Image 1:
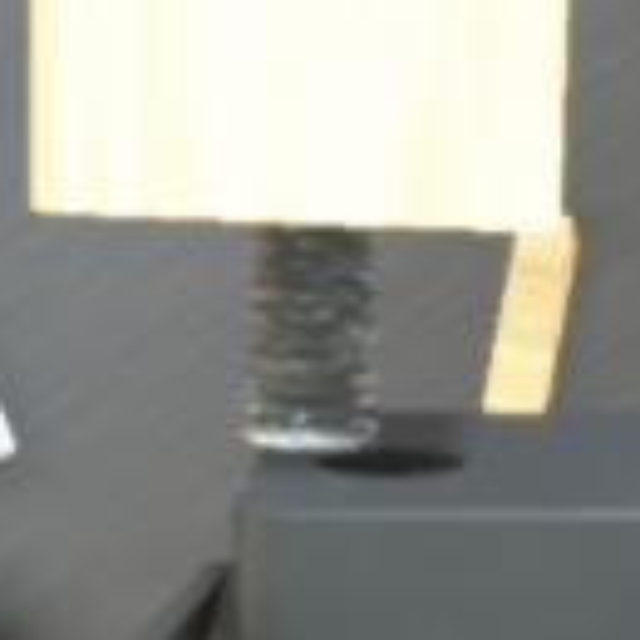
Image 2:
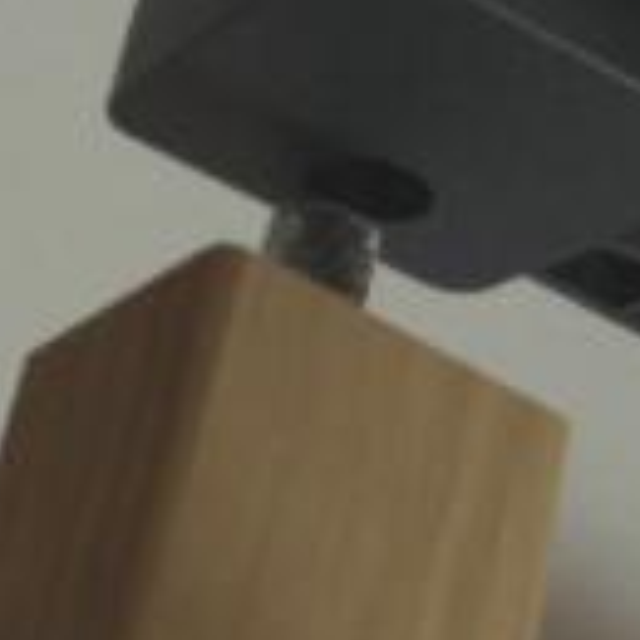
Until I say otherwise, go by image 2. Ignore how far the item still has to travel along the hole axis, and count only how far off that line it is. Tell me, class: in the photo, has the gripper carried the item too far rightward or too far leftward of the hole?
It has carried it too far leftward.
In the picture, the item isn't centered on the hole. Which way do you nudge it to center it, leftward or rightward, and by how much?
Rightward, 2.3 mm
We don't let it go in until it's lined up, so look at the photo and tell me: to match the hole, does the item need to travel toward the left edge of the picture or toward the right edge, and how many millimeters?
Toward the right edge, 2.3 mm
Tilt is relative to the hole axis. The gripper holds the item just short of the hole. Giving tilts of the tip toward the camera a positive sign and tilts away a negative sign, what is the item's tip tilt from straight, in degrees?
-3°
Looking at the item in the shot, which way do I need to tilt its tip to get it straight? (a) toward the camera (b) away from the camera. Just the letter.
a
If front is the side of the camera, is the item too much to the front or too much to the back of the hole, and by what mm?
Too much to the back, 4.2 mm.
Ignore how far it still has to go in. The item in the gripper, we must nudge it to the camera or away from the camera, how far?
To the camera, 4.2 mm.
